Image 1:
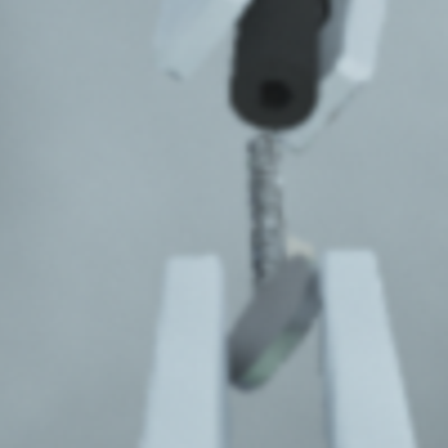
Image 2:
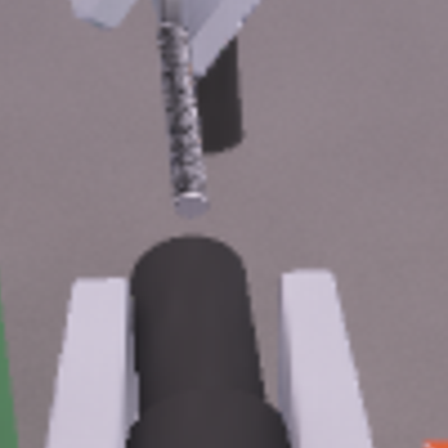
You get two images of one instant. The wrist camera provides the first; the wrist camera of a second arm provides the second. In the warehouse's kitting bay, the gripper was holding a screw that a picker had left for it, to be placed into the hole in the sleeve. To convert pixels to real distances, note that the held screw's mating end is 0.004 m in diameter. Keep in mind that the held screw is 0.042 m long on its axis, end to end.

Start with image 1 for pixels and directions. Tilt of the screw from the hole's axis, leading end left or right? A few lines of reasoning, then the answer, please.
Leading end at (262, 145)
30 mm back along its center line: (271, 287)
If it were straight, that would be at (249, 311)
The difference has a component of 20.1 px right
At about 9.54 px/mm, that's 20.1 / 9.54 = 2.1 mm
Its back end leans asin(2.1 / 30) = 4° that way, so its leading end points left
Answer: left
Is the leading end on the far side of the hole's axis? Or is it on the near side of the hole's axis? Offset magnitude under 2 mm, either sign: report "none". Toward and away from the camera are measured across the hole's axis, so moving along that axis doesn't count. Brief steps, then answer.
Image 1: leading end at (262, 145), hole at (273, 95)
Image 2: leading end at (191, 207), hole at (188, 280)
Let g be the gap along the axis, d the offset away from image 1's camera, and s the offset to the right in image 1
s ≈ -0.9 mm
In image 1 it looks 6.2 mm out along the axis: 0.56 g + 0.83 d = 6.2
In image 2 it looks 8.0 mm out along the axis: 0.65 g - 0.63 d + 0.42 s = 8.0
Solving: g = 12.2 mm, d = -0.7 mm
Answer: none
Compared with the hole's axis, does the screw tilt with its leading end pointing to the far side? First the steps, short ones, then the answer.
If it were straight, the screw would be seen about 36° from end-on
It's seen about 30° from end-on
Its back end leans 36 - 30 = 6° to the near side, so its leading end points to the far side
Answer: yes
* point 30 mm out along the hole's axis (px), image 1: (262, 243)
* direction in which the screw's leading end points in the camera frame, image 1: [-0.14, -0.54, 0.83]
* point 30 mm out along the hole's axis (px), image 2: (171, 119)
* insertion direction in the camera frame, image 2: [0.16, 0.61, -0.78]
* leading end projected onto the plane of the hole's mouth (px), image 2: (199, 278)
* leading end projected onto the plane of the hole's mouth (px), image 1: (266, 90)
